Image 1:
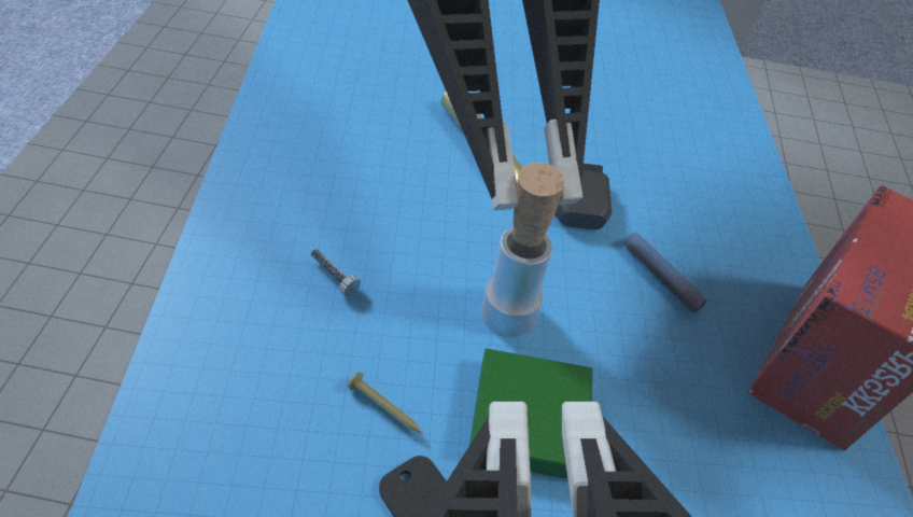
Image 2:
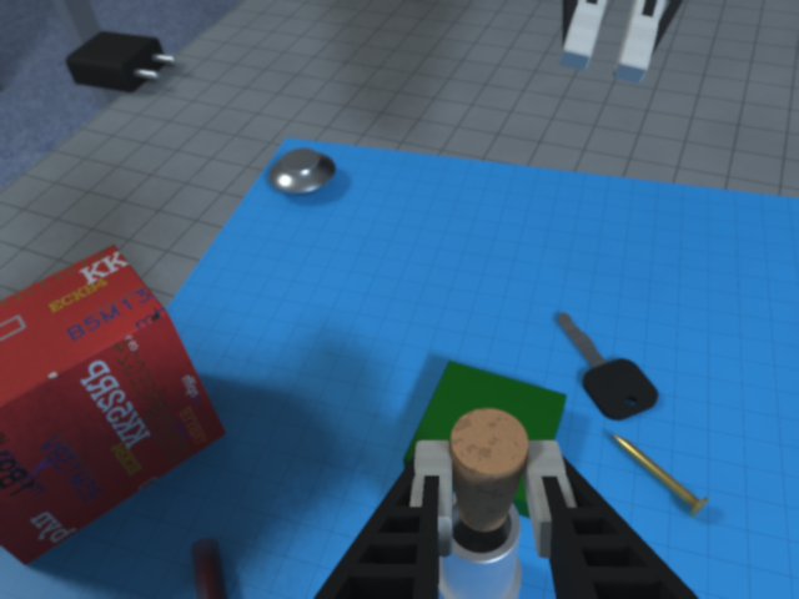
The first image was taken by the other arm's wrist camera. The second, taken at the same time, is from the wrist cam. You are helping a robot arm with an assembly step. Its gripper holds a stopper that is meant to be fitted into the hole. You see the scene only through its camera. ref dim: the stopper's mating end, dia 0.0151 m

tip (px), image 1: (528, 234)
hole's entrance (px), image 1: (526, 243)
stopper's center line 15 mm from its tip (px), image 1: (534, 207)
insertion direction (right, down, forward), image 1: [-0.09, 0.65, 0.76]
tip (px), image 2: (482, 508)
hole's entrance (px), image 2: (479, 522)
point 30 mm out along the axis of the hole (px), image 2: (481, 460)
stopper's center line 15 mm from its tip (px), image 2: (485, 475)
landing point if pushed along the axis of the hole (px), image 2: (482, 519)
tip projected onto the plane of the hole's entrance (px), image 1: (525, 245)
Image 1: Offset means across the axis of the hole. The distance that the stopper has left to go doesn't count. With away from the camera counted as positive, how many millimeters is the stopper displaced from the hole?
-1 mm
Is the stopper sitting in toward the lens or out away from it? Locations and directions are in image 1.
in
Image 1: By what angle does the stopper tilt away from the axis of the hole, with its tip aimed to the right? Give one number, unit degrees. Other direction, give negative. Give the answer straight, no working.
0.7
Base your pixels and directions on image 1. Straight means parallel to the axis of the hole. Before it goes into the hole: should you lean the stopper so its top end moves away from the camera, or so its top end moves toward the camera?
away
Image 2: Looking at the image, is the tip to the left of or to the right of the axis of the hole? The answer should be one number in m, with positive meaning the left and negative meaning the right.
-0.001
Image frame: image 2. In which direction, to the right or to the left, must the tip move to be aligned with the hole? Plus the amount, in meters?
0.001 m left
